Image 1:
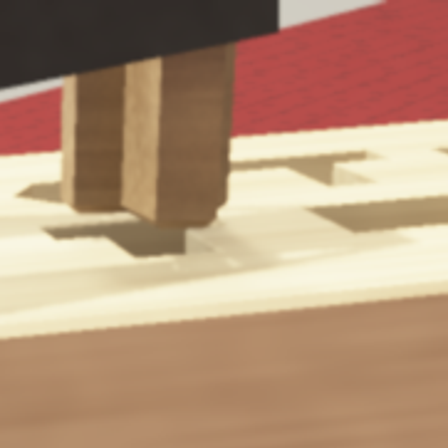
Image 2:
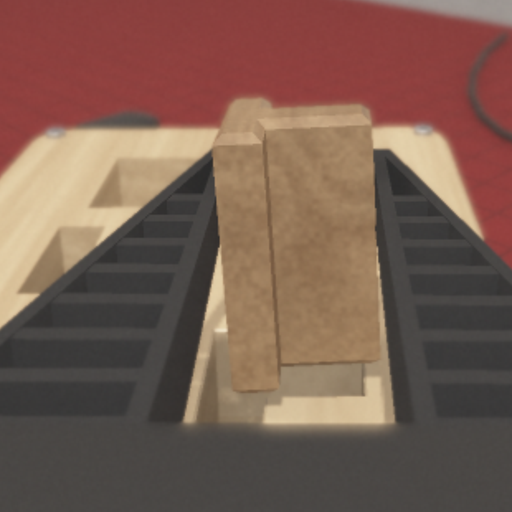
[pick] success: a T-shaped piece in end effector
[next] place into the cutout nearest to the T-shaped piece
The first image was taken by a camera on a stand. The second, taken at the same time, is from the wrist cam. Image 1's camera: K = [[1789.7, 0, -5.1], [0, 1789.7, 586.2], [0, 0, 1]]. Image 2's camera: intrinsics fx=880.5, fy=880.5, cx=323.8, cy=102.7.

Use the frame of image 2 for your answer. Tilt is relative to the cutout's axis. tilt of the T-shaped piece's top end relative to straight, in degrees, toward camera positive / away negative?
-4°
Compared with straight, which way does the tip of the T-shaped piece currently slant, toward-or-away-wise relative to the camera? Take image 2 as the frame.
Toward the camera
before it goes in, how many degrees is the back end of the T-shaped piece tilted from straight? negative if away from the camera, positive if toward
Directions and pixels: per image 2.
-4°
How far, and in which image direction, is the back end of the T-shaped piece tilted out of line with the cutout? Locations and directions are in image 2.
2° to the left
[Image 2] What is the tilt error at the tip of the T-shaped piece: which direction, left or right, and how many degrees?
Right, 2°
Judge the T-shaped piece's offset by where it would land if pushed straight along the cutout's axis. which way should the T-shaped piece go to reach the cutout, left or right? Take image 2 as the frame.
left
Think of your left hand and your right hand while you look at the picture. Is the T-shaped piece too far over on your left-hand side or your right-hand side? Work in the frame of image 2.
It's too far over on the right-hand side.
